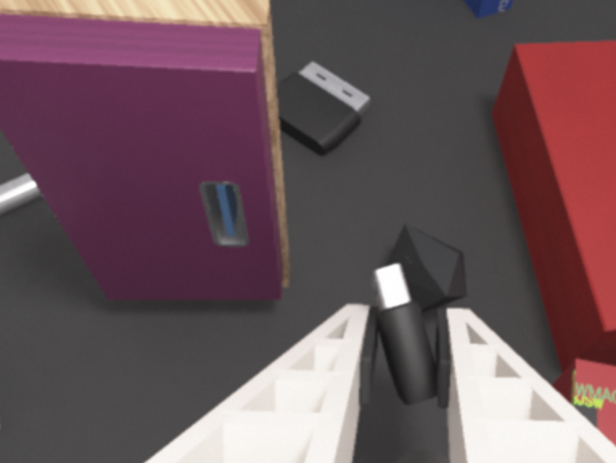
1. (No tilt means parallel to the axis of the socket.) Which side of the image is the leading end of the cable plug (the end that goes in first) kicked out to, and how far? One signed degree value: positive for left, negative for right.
17°
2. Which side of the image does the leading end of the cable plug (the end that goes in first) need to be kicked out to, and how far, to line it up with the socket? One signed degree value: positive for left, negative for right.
-17°
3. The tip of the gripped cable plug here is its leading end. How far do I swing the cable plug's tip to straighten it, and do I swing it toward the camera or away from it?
19°, away from the camera
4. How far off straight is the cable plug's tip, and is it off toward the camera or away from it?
19°, toward the camera
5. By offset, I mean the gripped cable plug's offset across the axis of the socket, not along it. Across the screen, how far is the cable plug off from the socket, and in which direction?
34 mm to the right
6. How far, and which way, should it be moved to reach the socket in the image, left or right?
34 mm left
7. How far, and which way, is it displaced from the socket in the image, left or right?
34 mm right
